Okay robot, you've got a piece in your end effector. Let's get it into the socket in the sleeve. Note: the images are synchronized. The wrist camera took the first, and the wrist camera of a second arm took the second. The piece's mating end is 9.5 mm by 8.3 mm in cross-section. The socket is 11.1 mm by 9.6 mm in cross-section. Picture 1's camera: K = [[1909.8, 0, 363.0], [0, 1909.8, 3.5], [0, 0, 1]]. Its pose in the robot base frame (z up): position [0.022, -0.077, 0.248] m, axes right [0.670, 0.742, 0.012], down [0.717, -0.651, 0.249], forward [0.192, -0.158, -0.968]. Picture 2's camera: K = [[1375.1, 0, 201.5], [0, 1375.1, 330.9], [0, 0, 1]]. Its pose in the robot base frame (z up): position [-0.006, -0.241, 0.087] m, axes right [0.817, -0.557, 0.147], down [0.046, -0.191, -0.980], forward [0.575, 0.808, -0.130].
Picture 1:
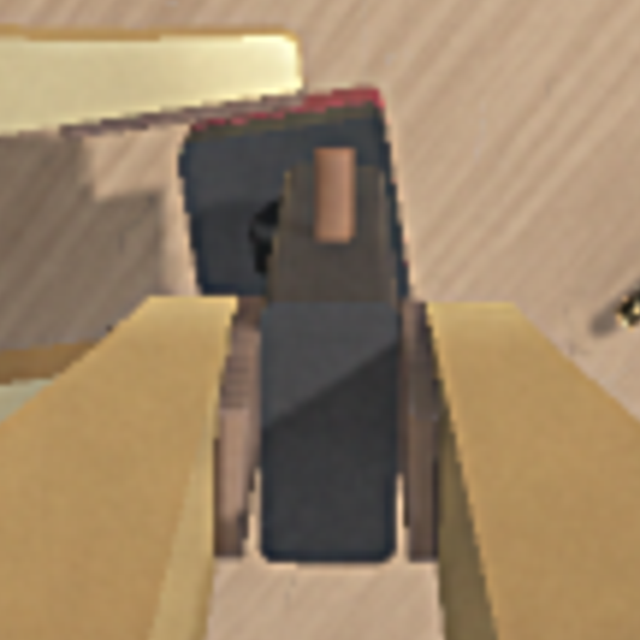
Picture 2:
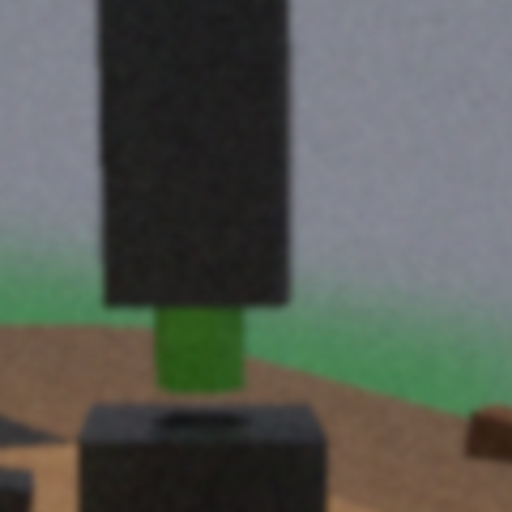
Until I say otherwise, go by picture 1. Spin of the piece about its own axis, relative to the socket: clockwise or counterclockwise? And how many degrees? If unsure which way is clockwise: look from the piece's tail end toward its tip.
9° clockwise
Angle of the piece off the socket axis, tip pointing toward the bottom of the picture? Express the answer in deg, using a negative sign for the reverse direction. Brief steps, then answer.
Tip at [334, 239]
50 mm back along its center line: [330, 375]
If it were straight, that would be at [331, 383]
The difference has a component of 8.4 px toward the top of the picture
At about 12.55 px/mm, that's 8.4 / 12.55 = 0.7 mm
Its tail end leans asin(0.7 / 50) = 1° that way, so its tip points toward the bottom of the picture
=> +1
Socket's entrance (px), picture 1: [296, 240]
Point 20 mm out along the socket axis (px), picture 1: [291, 287]
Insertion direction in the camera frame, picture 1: [-0.01, -0.10, 0.99]
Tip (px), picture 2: [200, 388]
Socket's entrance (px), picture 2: [201, 420]
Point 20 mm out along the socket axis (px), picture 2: [201, 222]
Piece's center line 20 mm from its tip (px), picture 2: [197, 195]
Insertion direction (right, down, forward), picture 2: [0.00, 0.99, 0.11]
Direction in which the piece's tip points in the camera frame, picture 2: [0.01, 0.99, 0.11]
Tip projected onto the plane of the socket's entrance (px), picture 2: [200, 413]
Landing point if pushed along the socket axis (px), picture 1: [334, 233]
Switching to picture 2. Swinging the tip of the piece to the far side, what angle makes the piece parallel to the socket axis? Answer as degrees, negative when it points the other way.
0
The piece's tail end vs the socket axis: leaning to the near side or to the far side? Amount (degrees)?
0°
